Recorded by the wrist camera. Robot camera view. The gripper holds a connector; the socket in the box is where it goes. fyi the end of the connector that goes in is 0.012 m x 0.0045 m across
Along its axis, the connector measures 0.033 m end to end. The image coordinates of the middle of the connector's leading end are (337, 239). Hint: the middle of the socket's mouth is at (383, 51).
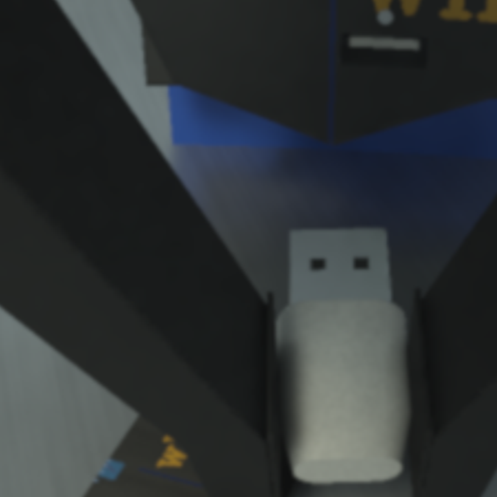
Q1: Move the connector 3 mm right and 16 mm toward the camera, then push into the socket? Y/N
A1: No. Tilt the connector's tail end 7° left and 18° toward the camera, pivoting on its tip. Then make that move, and push it straight in.
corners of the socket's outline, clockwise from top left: (339, 32), (429, 37), (427, 69), (339, 64)
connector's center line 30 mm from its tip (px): (346, 450)
